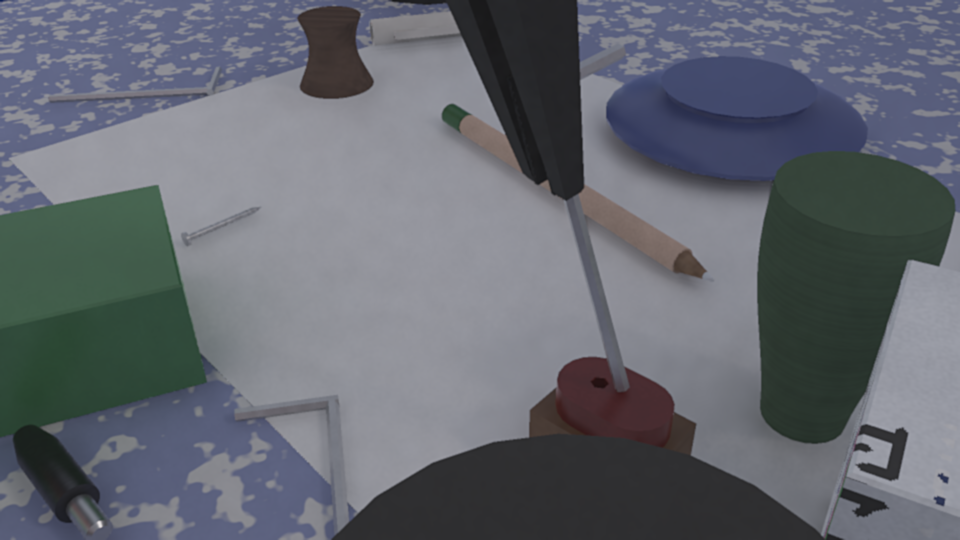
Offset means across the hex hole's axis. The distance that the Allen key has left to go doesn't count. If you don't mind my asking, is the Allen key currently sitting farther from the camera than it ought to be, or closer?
closer
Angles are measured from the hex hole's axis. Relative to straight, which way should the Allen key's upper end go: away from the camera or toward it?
Its upper end should go toward the camera.
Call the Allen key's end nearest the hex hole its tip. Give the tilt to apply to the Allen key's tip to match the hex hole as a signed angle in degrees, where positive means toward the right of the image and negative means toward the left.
-18°
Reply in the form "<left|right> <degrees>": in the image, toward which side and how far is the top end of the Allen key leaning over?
left 18
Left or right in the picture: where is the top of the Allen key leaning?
Left
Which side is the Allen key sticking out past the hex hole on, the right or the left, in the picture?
right
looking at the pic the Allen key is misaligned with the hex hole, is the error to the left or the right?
to the right
